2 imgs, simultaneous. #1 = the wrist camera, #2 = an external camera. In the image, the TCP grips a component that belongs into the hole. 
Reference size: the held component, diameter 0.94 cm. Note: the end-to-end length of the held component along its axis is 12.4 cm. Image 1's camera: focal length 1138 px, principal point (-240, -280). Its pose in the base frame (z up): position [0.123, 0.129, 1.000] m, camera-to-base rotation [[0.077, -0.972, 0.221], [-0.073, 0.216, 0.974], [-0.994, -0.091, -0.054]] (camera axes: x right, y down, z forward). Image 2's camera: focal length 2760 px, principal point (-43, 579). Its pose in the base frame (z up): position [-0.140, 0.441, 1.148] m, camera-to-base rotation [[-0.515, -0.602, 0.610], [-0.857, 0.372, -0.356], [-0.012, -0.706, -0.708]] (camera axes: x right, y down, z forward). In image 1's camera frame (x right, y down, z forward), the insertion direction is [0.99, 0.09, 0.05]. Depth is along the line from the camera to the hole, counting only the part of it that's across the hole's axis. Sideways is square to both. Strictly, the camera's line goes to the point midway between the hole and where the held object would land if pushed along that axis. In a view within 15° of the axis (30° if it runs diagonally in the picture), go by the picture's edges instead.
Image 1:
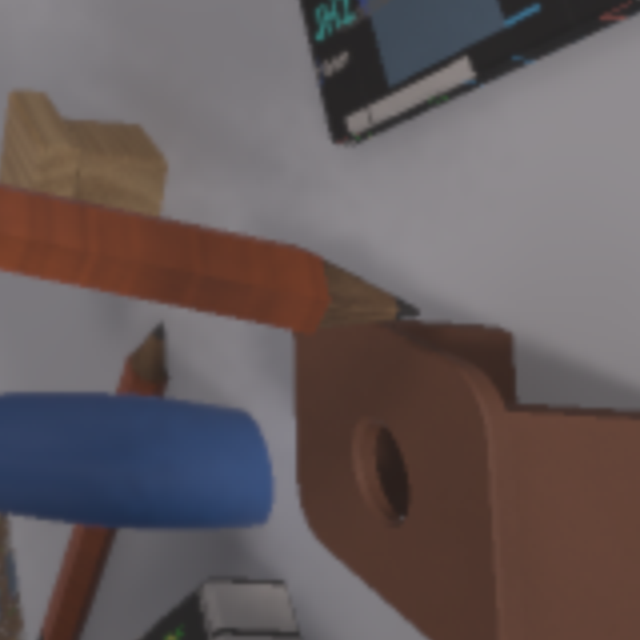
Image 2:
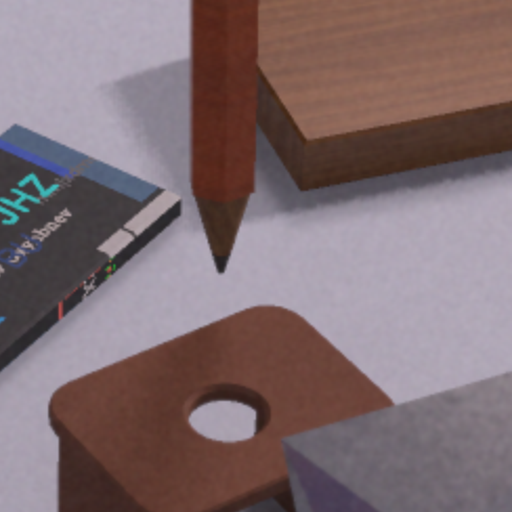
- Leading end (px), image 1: (416, 312)
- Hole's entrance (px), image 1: (379, 470)
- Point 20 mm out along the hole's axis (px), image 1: (217, 461)
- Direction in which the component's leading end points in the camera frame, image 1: [0.97, 0.23, 0.06]
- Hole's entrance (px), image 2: (227, 412)
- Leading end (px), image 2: (221, 272)
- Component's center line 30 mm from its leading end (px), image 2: (223, 70)
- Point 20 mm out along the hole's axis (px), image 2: (236, 291)
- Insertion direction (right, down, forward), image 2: [0.01, 0.71, 0.71]
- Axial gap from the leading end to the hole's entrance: 3.1 mm
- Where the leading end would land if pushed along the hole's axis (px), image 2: (219, 290)
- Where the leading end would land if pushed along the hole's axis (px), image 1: (443, 313)

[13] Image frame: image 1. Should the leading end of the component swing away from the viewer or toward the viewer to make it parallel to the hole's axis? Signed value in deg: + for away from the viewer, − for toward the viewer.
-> -4

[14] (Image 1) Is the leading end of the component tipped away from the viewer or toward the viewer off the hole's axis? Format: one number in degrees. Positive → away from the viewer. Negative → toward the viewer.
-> 4

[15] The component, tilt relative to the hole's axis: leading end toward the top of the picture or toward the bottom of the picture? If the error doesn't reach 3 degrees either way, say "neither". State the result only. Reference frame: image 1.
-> Down

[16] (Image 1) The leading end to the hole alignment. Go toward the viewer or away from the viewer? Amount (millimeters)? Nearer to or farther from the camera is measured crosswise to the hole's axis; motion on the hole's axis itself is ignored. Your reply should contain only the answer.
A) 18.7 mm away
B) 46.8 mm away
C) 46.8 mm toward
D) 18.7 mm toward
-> A

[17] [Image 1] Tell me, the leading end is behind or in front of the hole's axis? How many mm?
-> In front, 18.7 mm

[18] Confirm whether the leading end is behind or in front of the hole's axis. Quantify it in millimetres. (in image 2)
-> Behind, 24.7 mm

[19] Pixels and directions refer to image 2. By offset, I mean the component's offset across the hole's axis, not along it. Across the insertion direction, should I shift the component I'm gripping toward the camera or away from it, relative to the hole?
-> I should shift it toward the camera.
